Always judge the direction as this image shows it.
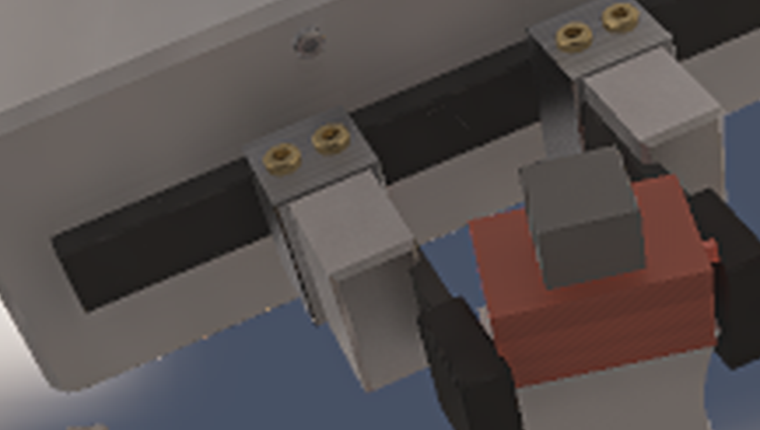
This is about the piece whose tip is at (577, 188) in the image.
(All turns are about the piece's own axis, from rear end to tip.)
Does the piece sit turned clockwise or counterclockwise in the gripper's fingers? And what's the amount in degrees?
Clockwise, 15.3°
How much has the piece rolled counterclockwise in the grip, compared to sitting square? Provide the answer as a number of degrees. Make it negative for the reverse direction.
-15.3
